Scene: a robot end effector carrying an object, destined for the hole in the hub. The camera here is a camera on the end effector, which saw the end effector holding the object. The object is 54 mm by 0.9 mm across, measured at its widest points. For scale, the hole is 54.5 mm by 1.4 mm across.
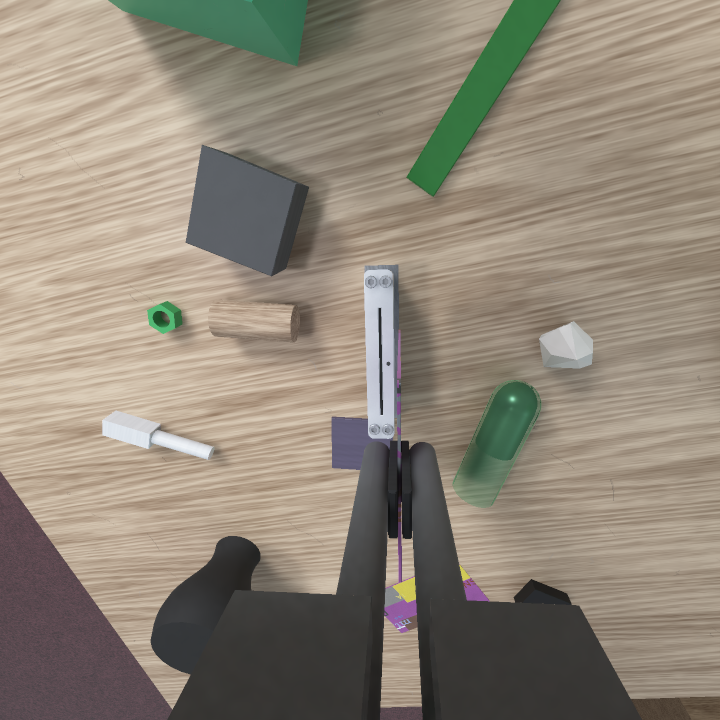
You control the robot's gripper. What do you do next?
Shift the object 9.6 mm to the left and 8.1 mm toward the top of the picture. Then push it straight in.
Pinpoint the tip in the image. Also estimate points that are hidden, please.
(399, 387)
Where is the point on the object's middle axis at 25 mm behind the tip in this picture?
(399, 405)
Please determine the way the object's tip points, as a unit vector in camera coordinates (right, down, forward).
[0.08, -0.24, 0.97]
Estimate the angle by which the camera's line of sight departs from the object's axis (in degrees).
17
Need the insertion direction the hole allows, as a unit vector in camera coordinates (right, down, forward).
[0.08, -0.24, 0.97]
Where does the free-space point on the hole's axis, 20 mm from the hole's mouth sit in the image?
(378, 374)
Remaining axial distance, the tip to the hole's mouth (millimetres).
Hard to tell from nearly end-on: probably 0 to 17 mm. A look from the side would settle it.
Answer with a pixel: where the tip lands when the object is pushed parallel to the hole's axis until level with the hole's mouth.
(399, 379)
